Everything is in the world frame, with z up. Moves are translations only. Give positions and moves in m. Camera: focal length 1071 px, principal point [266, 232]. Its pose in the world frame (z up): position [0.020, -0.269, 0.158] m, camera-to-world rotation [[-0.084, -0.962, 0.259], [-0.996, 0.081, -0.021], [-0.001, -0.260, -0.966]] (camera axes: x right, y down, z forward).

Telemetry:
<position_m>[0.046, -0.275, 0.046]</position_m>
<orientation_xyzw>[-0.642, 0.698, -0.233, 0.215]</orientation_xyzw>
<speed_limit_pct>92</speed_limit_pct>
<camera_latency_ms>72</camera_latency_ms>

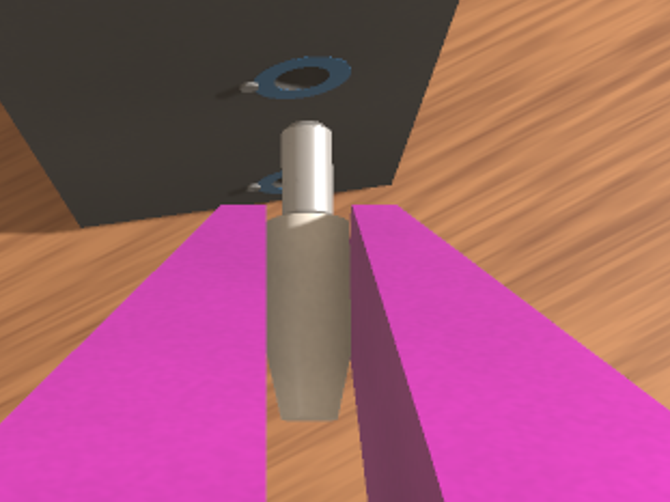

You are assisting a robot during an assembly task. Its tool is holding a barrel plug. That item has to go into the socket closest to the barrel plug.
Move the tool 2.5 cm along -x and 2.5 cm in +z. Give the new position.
[0.021, -0.275, 0.071]
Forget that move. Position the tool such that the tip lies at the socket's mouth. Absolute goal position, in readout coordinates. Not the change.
[0.051, -0.275, 0.047]
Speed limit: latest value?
92%
